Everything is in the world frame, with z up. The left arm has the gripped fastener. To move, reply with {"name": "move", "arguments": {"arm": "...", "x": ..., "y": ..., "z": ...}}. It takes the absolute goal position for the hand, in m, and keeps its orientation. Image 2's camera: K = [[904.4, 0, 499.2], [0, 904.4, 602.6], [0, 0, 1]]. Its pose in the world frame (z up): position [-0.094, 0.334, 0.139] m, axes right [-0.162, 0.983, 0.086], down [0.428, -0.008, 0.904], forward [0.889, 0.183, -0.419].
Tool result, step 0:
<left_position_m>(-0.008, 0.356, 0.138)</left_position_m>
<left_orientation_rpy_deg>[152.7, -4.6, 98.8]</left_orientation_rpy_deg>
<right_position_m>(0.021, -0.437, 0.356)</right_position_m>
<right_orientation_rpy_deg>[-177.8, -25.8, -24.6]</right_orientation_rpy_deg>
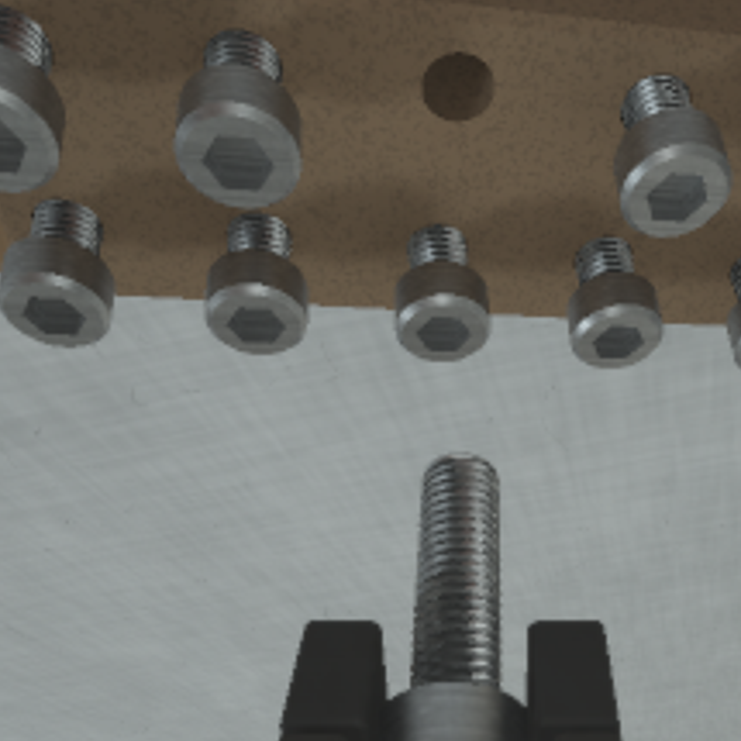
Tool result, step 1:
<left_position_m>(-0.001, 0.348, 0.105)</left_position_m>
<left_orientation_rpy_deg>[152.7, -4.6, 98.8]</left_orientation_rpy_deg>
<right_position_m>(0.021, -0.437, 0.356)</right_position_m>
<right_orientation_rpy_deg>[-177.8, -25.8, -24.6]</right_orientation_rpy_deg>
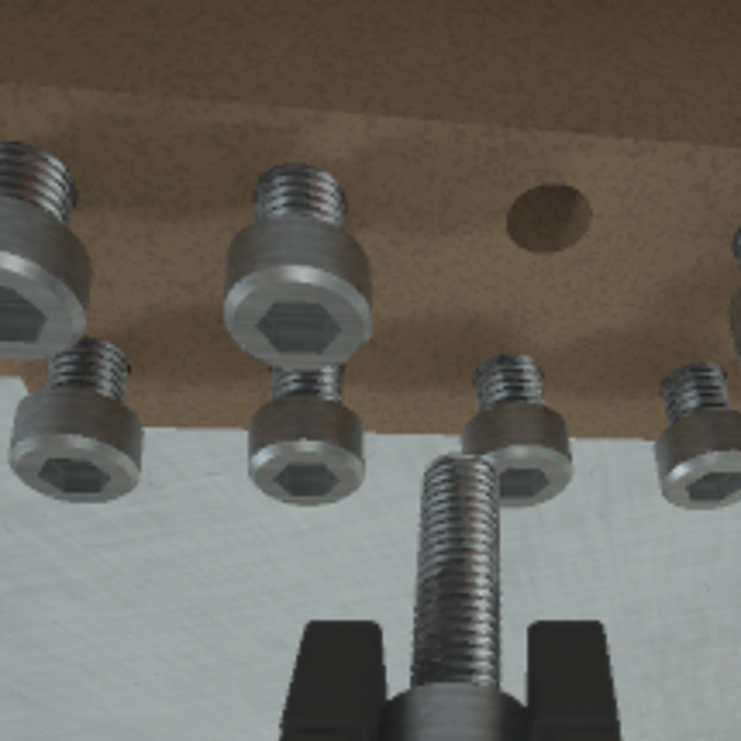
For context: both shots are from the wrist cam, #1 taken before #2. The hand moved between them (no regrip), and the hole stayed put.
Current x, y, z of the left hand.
(-0.001, 0.348, 0.105)
